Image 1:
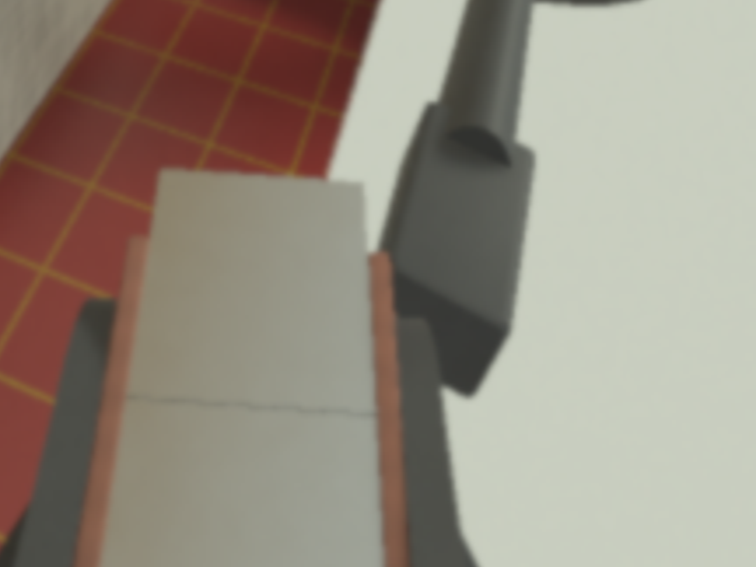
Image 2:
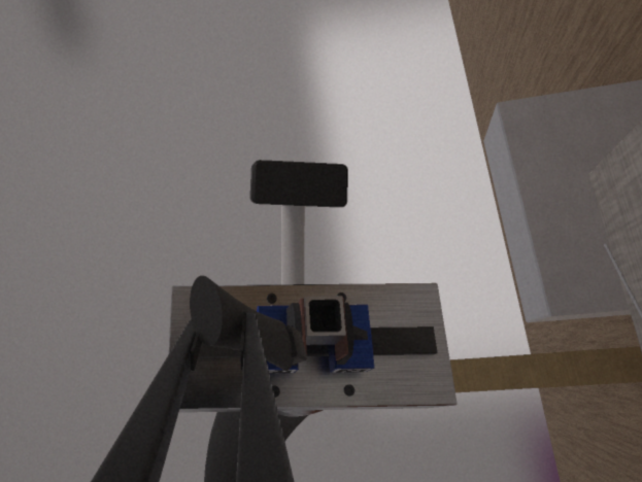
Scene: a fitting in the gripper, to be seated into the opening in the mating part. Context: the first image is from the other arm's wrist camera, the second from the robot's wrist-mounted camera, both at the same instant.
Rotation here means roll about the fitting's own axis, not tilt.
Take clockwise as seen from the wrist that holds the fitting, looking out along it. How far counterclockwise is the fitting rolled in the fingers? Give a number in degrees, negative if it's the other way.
11

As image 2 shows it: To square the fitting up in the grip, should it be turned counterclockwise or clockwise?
Clockwise

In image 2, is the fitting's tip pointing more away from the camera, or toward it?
Away

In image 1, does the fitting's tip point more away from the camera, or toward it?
Toward

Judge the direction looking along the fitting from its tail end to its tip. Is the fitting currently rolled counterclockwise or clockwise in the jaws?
Counterclockwise

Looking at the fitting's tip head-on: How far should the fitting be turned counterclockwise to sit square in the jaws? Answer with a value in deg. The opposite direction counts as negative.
11
